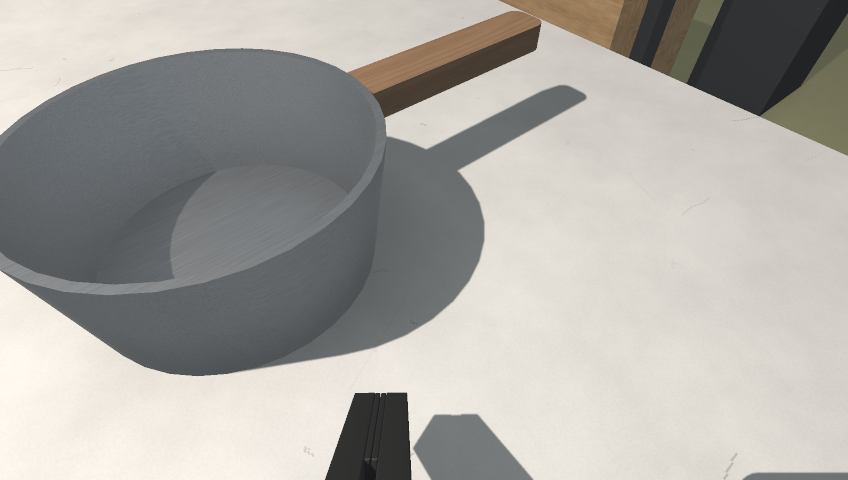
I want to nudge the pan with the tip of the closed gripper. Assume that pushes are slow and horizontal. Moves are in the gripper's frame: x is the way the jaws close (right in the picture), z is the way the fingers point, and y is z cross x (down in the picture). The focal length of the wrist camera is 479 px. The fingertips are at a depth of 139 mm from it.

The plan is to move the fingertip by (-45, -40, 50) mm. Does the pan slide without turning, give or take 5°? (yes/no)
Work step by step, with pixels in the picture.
The push goes from (381, 415) to (268, 250).
In the picture, it goes mostly up.
The center of mass is at (240, 206). Projected to the push's height, it's at (236, 196).
The push's line passes through the center of mass.
Pushing up, through the center of mass, slides it with almost no turn.
Answer: yes
